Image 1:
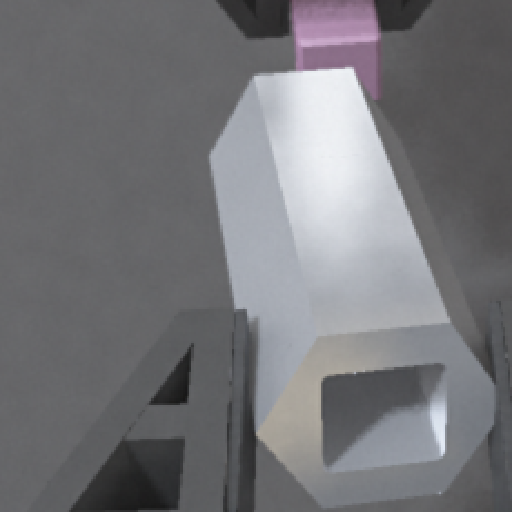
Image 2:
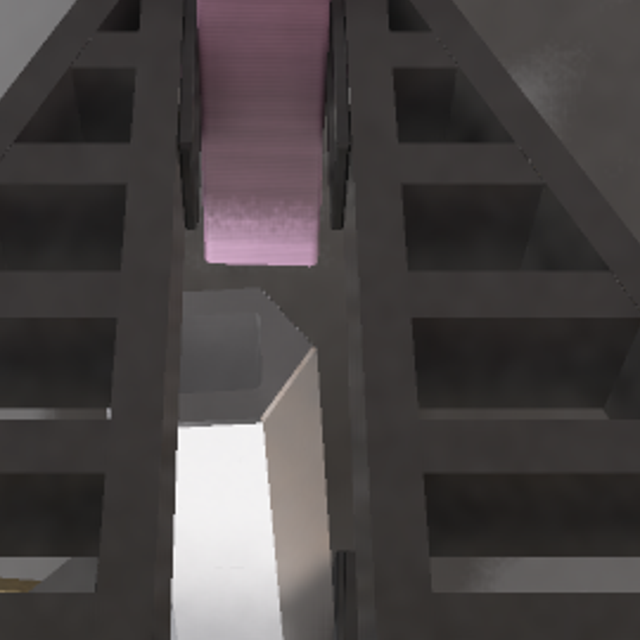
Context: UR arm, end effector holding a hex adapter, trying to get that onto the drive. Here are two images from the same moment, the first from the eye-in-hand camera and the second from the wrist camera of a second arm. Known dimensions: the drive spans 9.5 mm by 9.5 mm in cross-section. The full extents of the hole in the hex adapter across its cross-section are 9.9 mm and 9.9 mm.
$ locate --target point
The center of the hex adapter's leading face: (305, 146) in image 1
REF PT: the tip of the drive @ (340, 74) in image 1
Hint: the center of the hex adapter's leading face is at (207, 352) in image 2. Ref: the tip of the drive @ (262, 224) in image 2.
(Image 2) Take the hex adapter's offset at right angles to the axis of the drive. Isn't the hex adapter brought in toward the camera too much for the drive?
Yes
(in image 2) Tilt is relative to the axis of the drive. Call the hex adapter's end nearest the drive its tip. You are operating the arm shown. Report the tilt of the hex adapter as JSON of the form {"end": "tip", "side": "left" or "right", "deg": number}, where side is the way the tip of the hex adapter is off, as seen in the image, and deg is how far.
{"end": "tip", "side": "left", "deg": 4}
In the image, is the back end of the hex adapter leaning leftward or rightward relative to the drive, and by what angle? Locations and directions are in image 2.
Rightward, 4°
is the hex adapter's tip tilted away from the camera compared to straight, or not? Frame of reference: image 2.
yes
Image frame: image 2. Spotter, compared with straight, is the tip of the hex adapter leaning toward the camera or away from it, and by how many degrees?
Away from the camera, 12°
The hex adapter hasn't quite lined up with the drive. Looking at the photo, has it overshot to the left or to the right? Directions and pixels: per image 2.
It has overshot to the left.
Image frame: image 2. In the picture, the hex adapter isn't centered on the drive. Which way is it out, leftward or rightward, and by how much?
Leftward, 5.1 mm
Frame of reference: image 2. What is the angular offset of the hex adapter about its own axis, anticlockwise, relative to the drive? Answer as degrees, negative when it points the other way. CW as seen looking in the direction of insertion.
-3
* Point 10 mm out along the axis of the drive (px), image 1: (348, 130)
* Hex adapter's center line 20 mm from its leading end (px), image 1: (335, 248)
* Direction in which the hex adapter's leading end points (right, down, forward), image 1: [-0.18, -0.57, 0.80]
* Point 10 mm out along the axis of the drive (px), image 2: (262, 295)
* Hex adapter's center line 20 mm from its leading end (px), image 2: (224, 505)
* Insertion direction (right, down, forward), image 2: [0.01, -0.77, -0.64]
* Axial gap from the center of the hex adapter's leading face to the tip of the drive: 15.1 mm
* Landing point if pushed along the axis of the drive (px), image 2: (203, 247)
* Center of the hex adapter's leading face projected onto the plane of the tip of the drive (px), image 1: (295, 58)
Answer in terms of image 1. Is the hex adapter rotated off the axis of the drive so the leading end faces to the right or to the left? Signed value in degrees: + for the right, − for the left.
-5
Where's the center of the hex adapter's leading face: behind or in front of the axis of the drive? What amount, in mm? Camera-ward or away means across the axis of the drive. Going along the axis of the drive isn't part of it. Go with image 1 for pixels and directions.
In front, 2.9 mm
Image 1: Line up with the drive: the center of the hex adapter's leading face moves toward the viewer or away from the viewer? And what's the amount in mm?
Away, 2.9 mm
